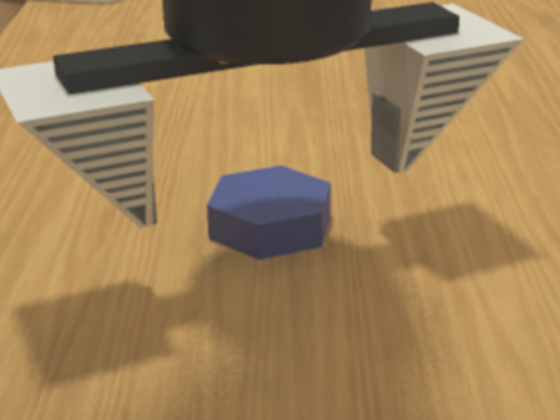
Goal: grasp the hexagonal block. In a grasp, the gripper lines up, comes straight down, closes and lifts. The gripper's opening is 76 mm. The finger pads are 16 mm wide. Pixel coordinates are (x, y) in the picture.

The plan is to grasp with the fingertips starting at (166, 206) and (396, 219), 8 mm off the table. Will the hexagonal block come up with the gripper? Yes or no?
Yes
